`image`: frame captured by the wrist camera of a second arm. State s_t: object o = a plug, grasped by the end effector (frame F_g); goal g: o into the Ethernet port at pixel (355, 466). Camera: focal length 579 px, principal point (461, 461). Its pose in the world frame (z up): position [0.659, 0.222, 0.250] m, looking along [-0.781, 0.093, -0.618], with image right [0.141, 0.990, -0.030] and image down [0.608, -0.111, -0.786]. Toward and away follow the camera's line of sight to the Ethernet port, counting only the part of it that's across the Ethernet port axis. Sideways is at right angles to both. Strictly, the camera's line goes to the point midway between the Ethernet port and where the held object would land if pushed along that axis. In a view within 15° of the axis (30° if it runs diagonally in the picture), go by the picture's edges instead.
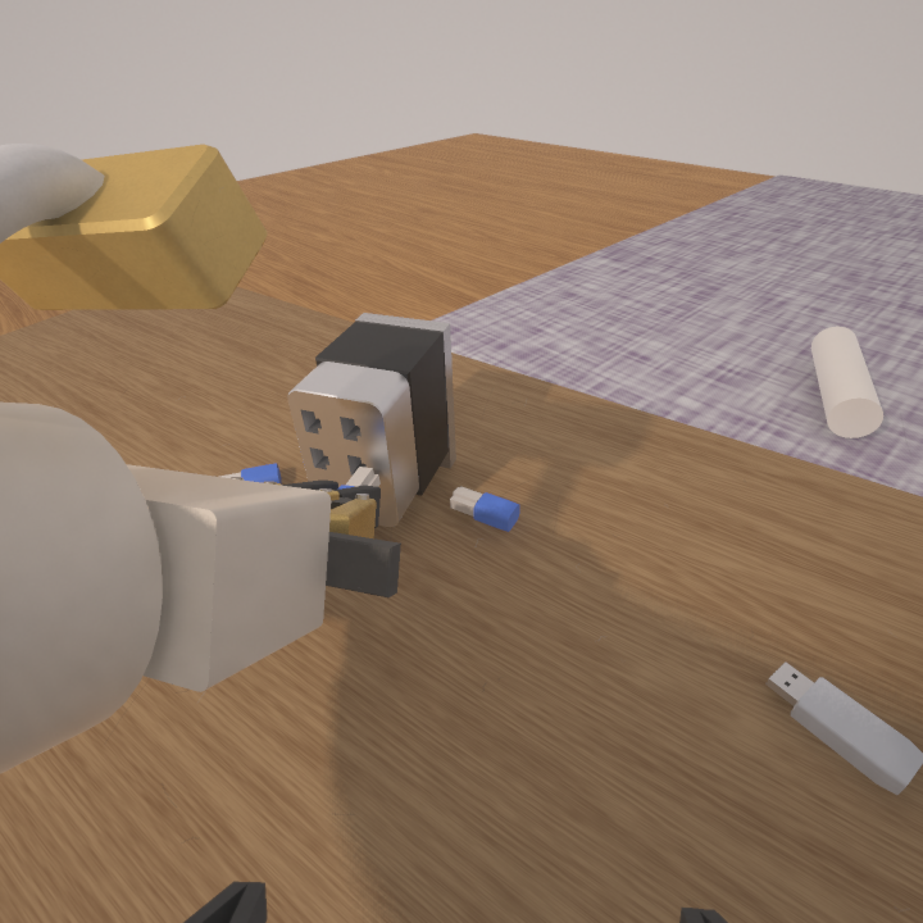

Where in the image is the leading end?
(368, 477)
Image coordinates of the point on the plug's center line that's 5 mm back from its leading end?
(364, 484)
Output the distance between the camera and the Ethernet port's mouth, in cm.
27.1 cm
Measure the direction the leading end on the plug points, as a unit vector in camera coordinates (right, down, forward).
[0.32, -0.58, 0.75]
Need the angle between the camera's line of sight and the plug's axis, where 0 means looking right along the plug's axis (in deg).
48 degrees
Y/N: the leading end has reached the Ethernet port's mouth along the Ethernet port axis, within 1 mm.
No
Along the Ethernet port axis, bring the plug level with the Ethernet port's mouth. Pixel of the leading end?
(373, 471)
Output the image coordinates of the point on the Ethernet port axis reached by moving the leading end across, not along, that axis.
(351, 471)
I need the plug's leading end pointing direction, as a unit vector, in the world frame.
[-0.89, 0.45, -0.02]
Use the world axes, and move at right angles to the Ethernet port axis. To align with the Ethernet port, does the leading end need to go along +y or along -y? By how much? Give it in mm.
-y, 7.7 mm
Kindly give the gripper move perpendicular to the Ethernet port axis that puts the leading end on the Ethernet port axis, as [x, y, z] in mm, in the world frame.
[-4.0, -7.7, 1.1]
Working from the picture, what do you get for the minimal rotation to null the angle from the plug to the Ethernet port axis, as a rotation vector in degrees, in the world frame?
[0, 1, -1]
